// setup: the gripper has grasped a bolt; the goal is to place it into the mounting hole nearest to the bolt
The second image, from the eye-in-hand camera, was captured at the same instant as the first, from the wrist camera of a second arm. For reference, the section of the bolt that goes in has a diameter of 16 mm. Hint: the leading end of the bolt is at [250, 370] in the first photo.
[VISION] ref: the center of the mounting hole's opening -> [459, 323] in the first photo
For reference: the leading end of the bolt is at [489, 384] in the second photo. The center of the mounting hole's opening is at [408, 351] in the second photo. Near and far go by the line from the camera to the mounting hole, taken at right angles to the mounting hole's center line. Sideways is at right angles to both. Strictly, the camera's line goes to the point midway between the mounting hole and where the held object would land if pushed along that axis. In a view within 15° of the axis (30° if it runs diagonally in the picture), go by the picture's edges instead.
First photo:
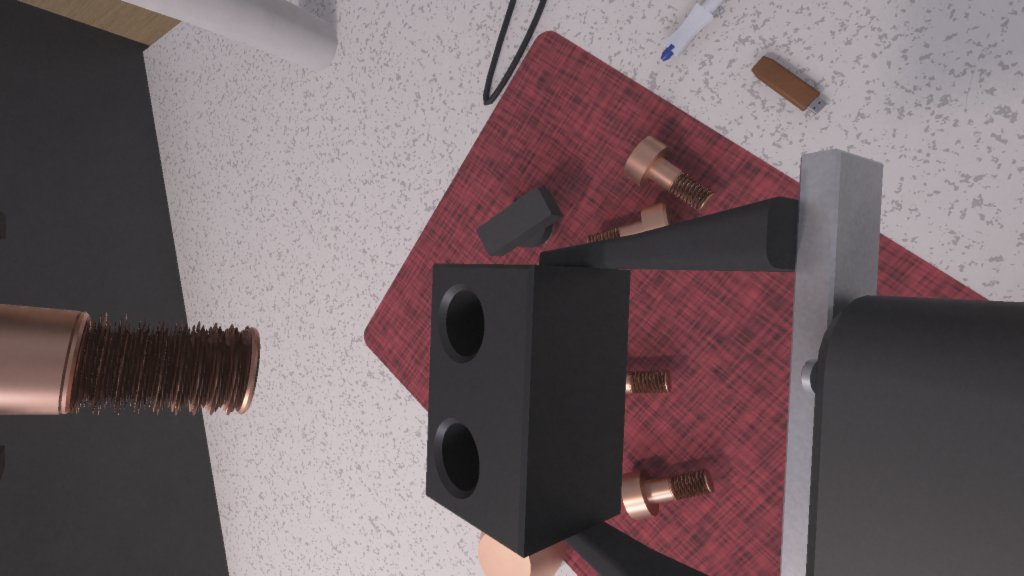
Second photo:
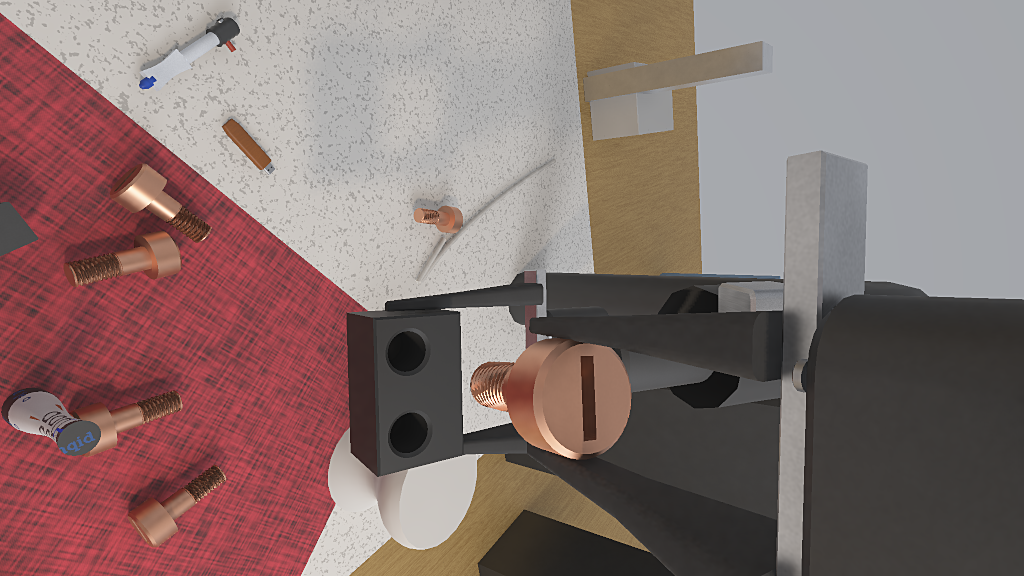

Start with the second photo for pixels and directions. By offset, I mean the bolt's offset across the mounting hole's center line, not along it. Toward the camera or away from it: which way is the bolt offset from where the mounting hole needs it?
Away

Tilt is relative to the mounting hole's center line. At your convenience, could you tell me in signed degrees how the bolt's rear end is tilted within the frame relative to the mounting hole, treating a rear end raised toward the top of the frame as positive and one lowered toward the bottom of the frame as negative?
+4°

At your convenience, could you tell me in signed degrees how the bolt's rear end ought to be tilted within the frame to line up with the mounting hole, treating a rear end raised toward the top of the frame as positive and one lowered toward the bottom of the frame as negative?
-4°

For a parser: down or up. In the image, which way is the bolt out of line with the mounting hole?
down

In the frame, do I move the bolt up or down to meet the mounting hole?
up

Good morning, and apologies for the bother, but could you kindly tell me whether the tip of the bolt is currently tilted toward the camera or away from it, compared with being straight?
Away

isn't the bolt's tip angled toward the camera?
no
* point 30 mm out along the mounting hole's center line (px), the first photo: [347, 328]
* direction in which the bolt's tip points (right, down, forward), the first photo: [0.81, 0.14, 0.57]
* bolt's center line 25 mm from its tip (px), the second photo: [525, 389]
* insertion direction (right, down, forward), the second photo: [-0.57, -0.02, 0.82]
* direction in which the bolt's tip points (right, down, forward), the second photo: [-0.47, 0.10, 0.88]
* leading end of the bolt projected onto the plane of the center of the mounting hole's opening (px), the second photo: [426, 363]
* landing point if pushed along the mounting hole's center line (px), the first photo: [477, 350]

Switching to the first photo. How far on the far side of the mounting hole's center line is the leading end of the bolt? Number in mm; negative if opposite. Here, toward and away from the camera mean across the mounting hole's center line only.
-7
